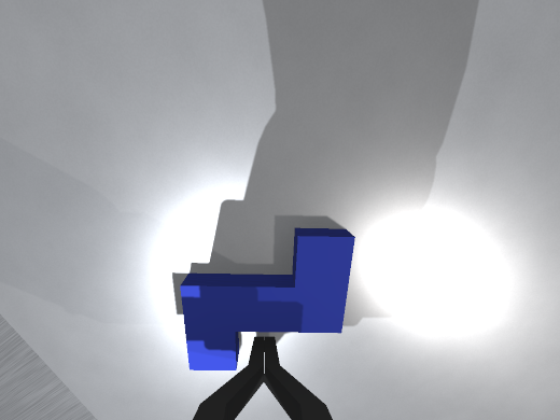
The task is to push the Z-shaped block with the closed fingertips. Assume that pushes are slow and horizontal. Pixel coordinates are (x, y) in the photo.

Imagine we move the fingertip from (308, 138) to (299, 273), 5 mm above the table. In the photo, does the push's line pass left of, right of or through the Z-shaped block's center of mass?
Right of it

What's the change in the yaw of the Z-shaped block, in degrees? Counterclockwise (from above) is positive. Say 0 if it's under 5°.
-14
